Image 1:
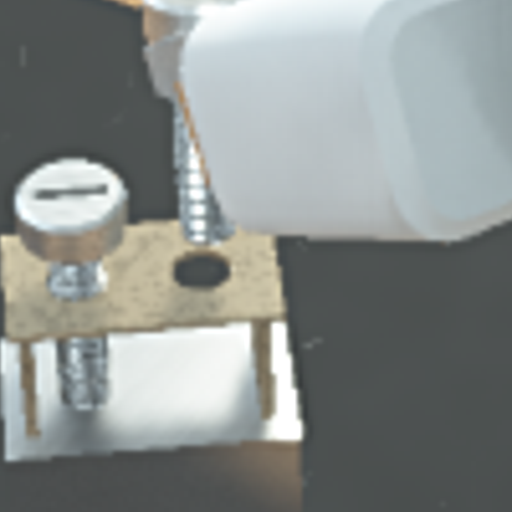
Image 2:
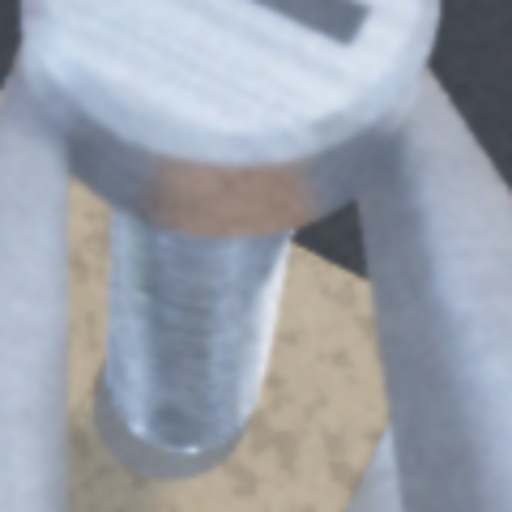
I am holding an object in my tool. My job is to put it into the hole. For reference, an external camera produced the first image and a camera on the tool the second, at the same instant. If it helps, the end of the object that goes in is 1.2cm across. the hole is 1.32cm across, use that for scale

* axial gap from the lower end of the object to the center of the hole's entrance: 10.9 mm
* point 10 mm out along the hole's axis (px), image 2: (166, 369)

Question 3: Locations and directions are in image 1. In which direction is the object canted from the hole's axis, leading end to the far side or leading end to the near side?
near side

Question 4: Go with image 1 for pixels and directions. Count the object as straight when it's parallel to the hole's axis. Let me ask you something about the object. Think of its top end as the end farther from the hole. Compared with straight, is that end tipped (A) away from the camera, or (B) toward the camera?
A
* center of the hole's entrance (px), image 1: (201, 269)
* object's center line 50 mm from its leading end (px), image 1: (200, 22)
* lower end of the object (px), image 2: (182, 382)
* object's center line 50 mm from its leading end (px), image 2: (221, 51)
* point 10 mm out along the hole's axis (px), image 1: (199, 234)
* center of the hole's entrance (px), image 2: (171, 399)

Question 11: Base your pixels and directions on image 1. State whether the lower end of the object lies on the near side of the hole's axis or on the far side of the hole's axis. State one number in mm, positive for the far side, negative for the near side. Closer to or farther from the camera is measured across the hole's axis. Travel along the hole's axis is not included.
-0.4
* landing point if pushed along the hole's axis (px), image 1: (209, 270)
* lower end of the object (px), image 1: (208, 232)
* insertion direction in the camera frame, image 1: [0.09, 0.70, 0.70]

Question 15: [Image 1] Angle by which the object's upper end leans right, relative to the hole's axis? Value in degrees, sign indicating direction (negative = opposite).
0
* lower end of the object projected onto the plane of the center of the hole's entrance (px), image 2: (188, 415)

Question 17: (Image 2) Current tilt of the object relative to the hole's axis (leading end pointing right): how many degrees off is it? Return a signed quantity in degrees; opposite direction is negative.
-5

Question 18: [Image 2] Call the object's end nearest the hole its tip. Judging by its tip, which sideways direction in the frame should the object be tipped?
Right
